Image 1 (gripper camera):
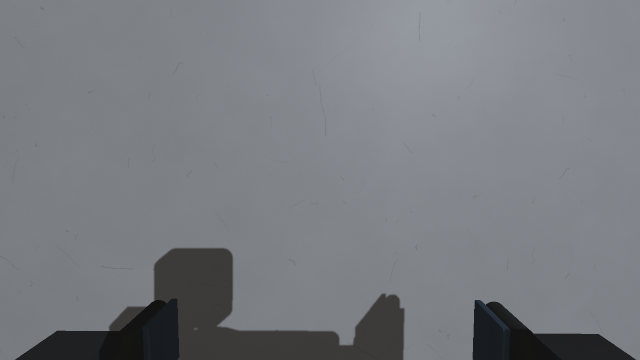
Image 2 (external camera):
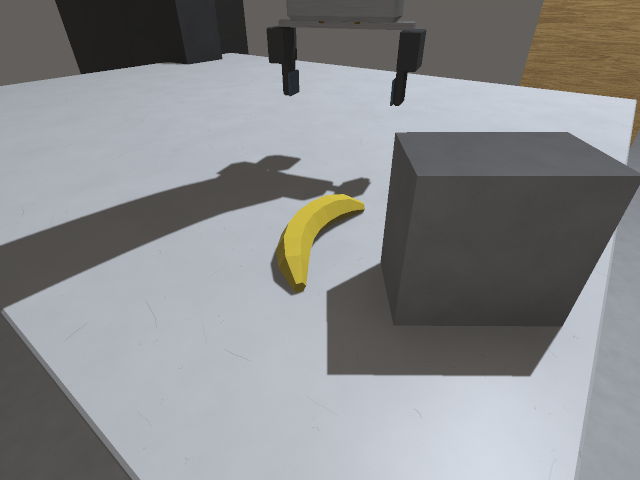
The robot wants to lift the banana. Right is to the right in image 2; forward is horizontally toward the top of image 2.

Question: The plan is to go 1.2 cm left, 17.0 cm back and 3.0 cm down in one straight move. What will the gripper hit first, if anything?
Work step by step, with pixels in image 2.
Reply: Path of the gripper's tip: (341, 98) to (335, 201)
Height above the table: 7.7 cm to 4.7 cm
After 14.2 cm, a finger hits the steel block at (448, 132).
Answer: The steel block
